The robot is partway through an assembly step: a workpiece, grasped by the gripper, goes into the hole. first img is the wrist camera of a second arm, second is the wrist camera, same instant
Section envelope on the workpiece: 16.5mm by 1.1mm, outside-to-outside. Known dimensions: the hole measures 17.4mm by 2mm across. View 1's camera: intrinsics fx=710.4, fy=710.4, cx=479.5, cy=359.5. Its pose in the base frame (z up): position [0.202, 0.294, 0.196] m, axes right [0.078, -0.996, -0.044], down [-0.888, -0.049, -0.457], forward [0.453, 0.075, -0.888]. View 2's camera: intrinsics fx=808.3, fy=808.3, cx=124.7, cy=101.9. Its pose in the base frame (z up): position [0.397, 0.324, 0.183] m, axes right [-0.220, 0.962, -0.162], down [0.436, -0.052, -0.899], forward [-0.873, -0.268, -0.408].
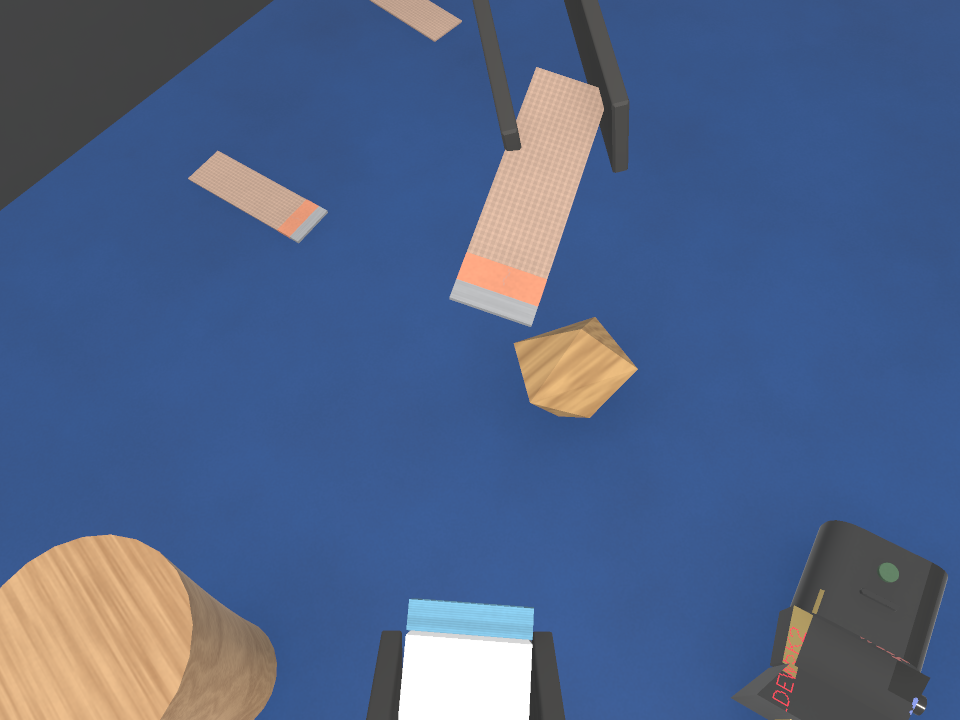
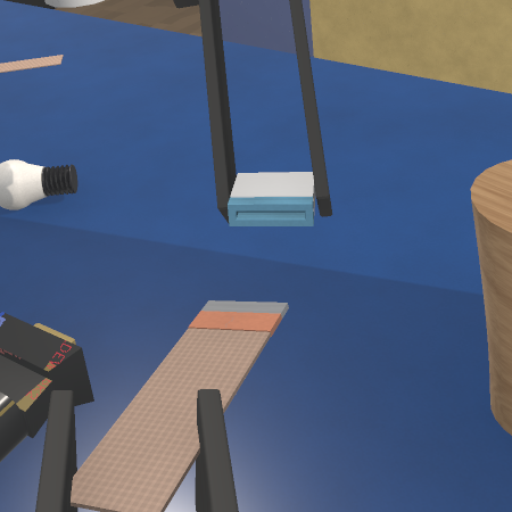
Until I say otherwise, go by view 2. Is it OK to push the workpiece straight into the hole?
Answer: No. Swing the workpiece's tail end 14° right and 5° to the near side, pivoting on its tip. Twist it 8° clockwise, as seen from its tail end. Shift the workpiece 0.0010 m right and 0.0041 m to the far side. Then push it straight in.

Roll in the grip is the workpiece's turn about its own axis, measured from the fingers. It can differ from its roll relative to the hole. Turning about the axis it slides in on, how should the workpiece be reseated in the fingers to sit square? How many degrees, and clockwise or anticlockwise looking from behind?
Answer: 15 degrees clockwise

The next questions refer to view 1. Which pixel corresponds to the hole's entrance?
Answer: (472, 603)

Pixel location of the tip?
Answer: (490, 312)

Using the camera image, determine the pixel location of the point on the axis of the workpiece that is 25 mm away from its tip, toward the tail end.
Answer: (529, 201)

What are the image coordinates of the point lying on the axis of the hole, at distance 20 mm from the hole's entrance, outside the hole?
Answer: (480, 487)

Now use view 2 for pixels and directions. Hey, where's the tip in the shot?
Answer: (247, 304)

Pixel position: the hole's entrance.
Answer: (270, 215)

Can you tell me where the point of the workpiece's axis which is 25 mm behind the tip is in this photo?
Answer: (195, 379)

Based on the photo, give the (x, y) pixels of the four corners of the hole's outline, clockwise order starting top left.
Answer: (235, 211), (304, 211), (305, 218), (236, 219)

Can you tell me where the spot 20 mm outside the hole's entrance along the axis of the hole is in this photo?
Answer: (263, 249)

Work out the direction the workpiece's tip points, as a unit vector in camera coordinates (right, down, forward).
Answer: [0.48, -0.30, 0.83]

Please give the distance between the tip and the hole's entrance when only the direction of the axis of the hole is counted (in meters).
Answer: 0.0527

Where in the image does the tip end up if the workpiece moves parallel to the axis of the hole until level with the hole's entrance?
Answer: (269, 200)

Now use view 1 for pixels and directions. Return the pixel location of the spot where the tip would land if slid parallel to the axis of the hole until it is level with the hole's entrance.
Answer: (470, 603)

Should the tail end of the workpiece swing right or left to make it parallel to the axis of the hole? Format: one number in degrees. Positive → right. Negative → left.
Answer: -15

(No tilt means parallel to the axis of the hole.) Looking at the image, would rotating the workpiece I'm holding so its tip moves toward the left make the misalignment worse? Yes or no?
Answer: Yes

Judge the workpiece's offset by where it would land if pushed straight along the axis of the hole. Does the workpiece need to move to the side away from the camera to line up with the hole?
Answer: Yes

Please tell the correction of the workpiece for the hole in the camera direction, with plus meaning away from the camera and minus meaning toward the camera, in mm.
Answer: +4.2 mm
